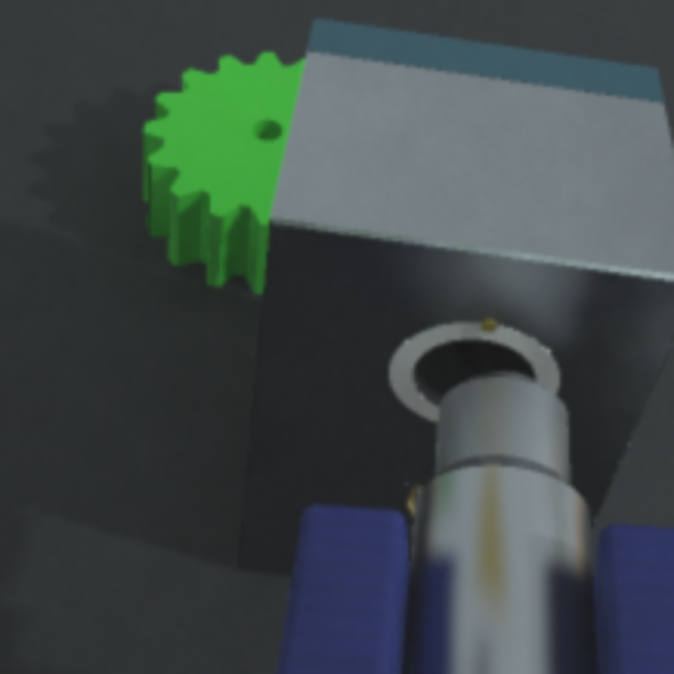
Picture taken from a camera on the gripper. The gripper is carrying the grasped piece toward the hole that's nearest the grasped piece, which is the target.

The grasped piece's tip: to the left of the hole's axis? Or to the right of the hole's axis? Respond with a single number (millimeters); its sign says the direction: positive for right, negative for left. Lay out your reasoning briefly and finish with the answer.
Tip at (503, 397), hole at (474, 377)
Gap along the axis ≈ 4.3 mm
Pushed straight in, it lands at (502, 366)
Its miss has a component of 28.7 px right
Scale that way ≈ 7.9 px/mm
Offset = 28.7 / 7.9 = 3.6 mm
=> +3.6

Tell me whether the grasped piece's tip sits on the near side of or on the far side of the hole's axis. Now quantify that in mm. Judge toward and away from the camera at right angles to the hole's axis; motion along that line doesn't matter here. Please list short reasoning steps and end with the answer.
Tip at (503, 397), hole at (474, 377)
Gap along the axis ≈ 4.3 mm
Pushed straight in, it lands at (502, 366)
Its miss has a component of 11.9 px to the near side
Scale that way ≈ 4.91 px/mm
Offset = 11.9 / 4.91 = 2.4 mm
=> 2.4 mm to the near side

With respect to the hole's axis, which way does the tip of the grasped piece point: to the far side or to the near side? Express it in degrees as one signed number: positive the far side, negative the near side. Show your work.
Tip at (503, 397)
20 mm back along its center line: (500, 570)
If it were straight, that would be at (505, 566)
The difference has a component of 3.6 px to the far side
At about 4.9 px/mm, that's 3.6 / 4.9 = 0.7 mm
Its back end leans asin(0.7 / 20) = 2° that way, so its tip points to the near side
=> -2

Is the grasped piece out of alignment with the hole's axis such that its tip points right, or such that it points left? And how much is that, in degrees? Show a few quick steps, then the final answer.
Tip at (503, 397)
20 mm back along its center line: (500, 570)
If it were straight, that would be at (505, 566)
The difference has a component of 4.7 px left
At about 9.38 px/mm, that's 4.7 / 9.38 = 0.5 mm
Its back end leans asin(0.5 / 20) = 1° that way, so its tip points right
=> 1° right
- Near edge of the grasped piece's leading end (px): (503, 371)
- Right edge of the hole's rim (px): (536, 379)
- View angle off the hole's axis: 55°
